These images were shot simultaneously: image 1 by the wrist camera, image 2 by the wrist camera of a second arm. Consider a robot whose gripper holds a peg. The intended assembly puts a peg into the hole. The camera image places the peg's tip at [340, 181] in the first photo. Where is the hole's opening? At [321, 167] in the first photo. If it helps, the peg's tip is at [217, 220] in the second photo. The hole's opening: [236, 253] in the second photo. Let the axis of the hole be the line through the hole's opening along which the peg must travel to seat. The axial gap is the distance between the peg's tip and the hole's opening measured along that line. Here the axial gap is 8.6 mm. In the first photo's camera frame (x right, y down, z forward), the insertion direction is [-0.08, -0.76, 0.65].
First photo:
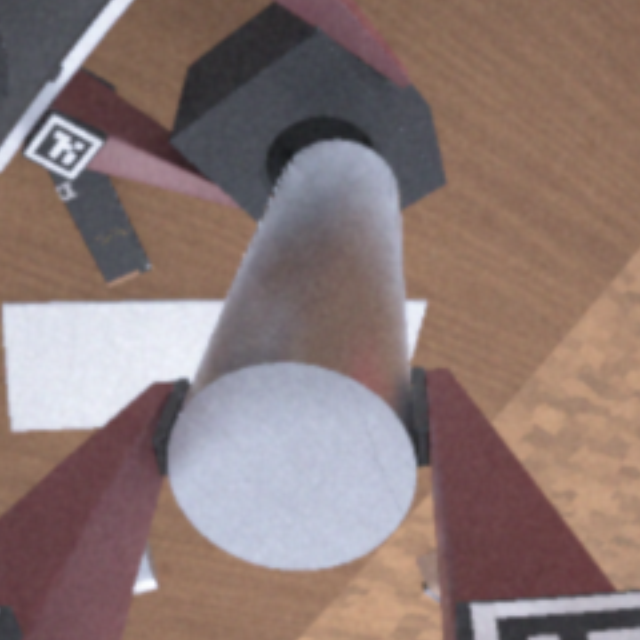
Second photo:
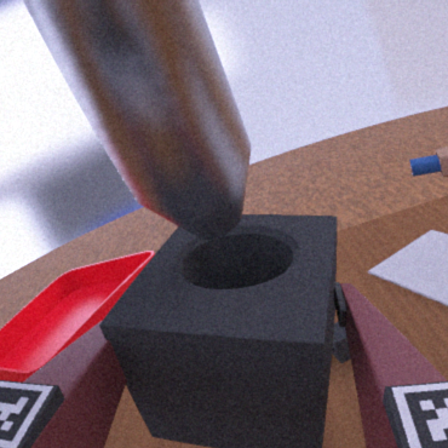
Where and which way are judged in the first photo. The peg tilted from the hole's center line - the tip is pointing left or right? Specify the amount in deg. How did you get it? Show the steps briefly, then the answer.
Tip at [340, 181]
50 mm back along its center line: [328, 246]
If it were straight, that would be at [347, 317]
The difference has a component of 16.1 px left
At about 4.88 px/mm, that's 16.1 / 4.88 = 3.3 mm
Its rear end leans asin(3.3 / 50) = 4° that way, so its tip points right
=> right, 4°
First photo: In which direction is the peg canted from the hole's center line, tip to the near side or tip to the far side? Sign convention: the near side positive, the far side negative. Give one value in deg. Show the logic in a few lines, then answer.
If it were straight, the peg would be seen about 35° from end-on
It's seen about 15° from end-on
Its rear end leans 35 - 15 = 20° to the near side, so its tip points to the far side
=> -20
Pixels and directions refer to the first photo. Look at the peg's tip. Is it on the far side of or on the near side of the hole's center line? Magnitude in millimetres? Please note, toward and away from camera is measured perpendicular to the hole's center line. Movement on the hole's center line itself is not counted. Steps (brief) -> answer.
The first photo: tip at [340, 181], hole at [321, 167]
The second photo: tip at [217, 220], hole at [236, 253]
Let g be the gap along the axis, d the offset away from the first photo's camera, and s the offset to the right in the first photo
s ≈ 4.7 mm
In the first photo it looks 3.7 mm out along the axis: 0.56 g + 0.83 d - 0.02 s = 3.7
In the second photo it looks 9.1 mm out along the axis: 0.88 g + 0.28 d + 0.39 s = 9.1
Solving: g = 8.7 mm, d = -1.3 mm
=> near side, 1.3 mm
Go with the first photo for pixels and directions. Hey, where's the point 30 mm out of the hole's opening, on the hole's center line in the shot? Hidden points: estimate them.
[323, 238]
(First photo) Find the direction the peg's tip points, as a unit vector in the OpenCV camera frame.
[-0.02, -0.49, 0.87]
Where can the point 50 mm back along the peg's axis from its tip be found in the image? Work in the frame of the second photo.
[130, 38]
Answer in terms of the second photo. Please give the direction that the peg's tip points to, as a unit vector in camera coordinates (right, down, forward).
[0.23, 0.60, 0.77]
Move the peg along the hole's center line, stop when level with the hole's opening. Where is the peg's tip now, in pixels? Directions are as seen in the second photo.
[221, 249]
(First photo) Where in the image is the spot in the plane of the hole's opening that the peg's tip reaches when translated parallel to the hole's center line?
[339, 163]
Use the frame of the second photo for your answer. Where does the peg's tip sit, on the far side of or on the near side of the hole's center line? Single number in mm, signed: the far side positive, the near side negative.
3.2
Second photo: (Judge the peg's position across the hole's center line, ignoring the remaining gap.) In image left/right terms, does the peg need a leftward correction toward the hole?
No
